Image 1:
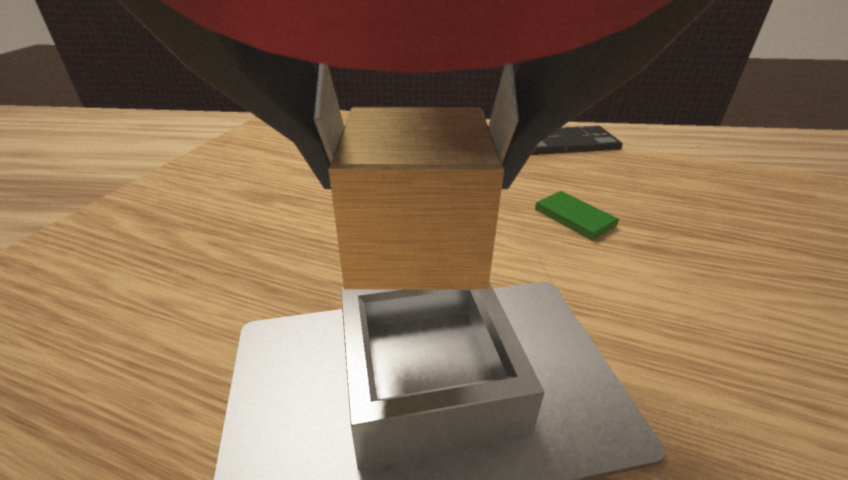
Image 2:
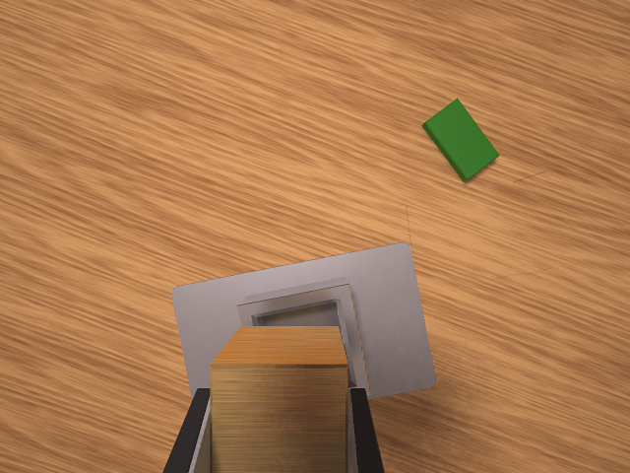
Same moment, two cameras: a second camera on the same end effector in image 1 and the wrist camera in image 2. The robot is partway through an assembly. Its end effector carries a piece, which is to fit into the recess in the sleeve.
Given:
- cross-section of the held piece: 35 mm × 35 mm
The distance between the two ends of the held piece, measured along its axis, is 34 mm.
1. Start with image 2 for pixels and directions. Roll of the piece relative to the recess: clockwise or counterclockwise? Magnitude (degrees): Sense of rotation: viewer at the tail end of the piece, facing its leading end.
clockwise, 11°

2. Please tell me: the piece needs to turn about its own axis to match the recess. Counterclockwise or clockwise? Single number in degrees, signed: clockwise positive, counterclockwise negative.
-11

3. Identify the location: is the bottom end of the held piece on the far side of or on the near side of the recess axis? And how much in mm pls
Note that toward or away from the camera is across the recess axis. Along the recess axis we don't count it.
near side, 2.4 mm

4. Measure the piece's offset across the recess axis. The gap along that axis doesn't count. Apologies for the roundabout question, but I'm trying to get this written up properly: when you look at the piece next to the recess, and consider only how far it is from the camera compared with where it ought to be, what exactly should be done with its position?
Move it farther from the camera

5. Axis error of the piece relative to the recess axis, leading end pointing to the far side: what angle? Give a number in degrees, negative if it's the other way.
0

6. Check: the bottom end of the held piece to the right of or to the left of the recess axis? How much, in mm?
left, 4.6 mm

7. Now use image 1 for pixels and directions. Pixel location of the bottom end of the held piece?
[416, 248]

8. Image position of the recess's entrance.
[429, 332]

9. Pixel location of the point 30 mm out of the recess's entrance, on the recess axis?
[431, 256]

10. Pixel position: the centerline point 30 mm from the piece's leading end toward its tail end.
[416, 147]

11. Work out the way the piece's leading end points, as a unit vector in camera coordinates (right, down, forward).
[0.00, 0.82, 0.57]

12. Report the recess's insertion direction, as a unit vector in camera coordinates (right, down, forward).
[0.00, 0.82, 0.57]

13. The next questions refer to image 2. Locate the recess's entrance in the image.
[304, 350]

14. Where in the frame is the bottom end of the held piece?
[289, 374]

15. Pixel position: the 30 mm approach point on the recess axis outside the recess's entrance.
[301, 381]

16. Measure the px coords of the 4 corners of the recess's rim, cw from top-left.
[256, 318], [336, 302], [352, 383], [271, 398]

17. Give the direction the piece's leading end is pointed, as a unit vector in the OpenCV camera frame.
[0.00, -0.01, 1.00]

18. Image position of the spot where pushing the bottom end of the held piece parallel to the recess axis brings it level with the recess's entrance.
[295, 344]

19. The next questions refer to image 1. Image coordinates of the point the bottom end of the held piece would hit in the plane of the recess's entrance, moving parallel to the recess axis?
[416, 324]
